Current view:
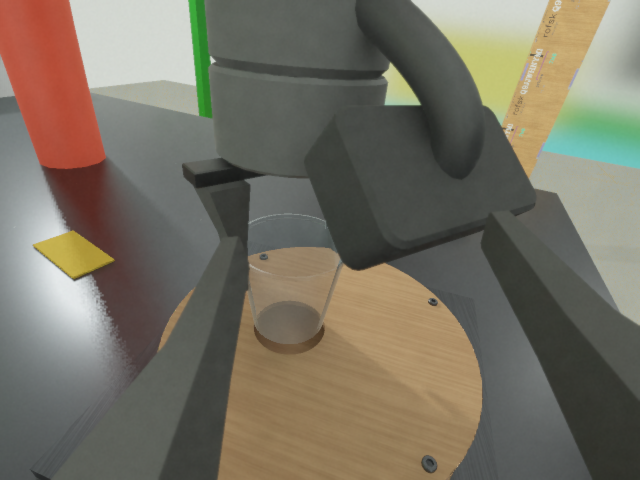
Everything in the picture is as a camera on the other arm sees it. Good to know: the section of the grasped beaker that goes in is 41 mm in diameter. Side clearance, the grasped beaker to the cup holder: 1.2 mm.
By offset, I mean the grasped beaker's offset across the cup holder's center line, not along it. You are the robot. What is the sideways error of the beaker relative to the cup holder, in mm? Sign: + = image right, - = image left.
-1.0 mm
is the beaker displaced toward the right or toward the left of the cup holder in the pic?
toward the left
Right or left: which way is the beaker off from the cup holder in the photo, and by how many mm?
Left, 1.0 mm
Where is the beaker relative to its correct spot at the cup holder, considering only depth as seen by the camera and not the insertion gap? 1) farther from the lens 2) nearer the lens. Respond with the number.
2
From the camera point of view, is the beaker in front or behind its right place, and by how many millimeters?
In front, 2.2 mm
